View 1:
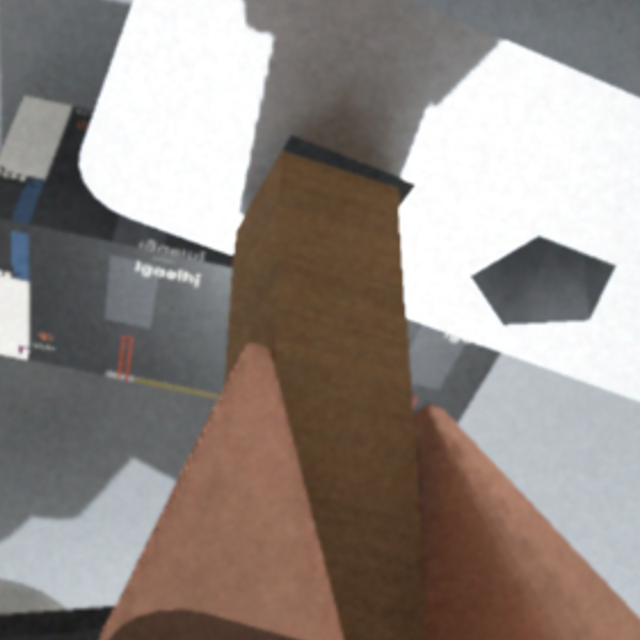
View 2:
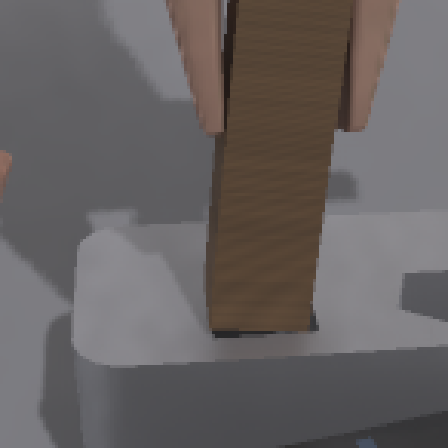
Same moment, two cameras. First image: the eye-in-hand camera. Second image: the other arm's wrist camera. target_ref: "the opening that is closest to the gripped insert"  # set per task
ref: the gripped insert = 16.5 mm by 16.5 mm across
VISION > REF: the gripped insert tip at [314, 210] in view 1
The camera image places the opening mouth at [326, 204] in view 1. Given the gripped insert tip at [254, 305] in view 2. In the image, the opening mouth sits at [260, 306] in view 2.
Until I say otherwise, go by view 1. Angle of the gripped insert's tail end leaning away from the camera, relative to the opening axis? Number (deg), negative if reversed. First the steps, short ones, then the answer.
If it were straight, the gripped insert would be seen about 45° from end-on
It's seen about 47° from end-on
Its tail end leans 47 - 45 = 2° away from the camera, so its leading end points toward the camera
Final answer: 2

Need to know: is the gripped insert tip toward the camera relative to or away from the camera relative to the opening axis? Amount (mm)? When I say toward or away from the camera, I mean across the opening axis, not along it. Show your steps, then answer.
View 1: leading end at [314, 210], opening at [326, 204]
View 2: leading end at [254, 305], opening at [260, 306]
Let g be the gap along the axis, d the offset away from view 1's camera, and s the offset to the right in view 1
s ≈ -1.5 mm
In view 1 it looks 1.0 mm out along the axis: 0.7 g + 0.71 d + 0.01 s = 1.0
In view 2 it looks 0.3 mm out along the axis: 0.85 g - 0.48 d + 0.22 s = 0.3
Solving: g = 1.0 mm, d = 0.4 mm
Final answer: away, 0.4 mm

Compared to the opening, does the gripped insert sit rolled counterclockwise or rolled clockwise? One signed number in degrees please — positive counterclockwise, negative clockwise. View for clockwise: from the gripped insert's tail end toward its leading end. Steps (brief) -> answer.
Across its leading end, its midline runs from [256, 192] to [369, 227]
Matched to the opening, that would run from [256, 193] to [370, 227]
So it's rolled about 1° clockwise
Final answer: -1

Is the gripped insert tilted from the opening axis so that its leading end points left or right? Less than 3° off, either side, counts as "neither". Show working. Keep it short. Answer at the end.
Leading end at [314, 210]
30 mm back along its center line: [313, 401]
If it were straight, that would be at [289, 395]
The difference has a component of 24.7 px right
At about 8.7 px/mm, that's 24.7 / 8.7 = 2.8 mm
Its tail end leans asin(2.8 / 30) = 5° that way, so its leading end points left
Final answer: left
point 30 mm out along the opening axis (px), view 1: [303, 387]
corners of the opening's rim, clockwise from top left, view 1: [290, 134], [417, 184], [357, 265], [241, 222]
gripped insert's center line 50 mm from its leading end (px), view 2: [285, 22]
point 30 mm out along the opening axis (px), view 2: [260, 146]
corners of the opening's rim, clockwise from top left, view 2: [205, 283], [304, 277], [320, 331], [213, 338]
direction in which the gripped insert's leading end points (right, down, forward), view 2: [-0.12, 0.89, 0.44]
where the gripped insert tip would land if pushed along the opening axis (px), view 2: [254, 310]
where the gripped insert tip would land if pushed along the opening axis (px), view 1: [315, 205]

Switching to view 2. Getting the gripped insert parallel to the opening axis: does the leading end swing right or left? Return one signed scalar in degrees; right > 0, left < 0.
6

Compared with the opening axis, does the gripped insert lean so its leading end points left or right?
left

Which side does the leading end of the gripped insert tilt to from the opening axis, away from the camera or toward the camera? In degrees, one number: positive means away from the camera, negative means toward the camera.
-1

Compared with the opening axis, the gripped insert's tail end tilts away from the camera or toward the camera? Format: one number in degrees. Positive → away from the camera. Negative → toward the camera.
1

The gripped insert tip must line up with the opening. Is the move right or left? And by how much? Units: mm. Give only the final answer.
right, 1.2 mm

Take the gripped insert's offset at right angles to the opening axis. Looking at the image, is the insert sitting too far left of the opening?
Yes
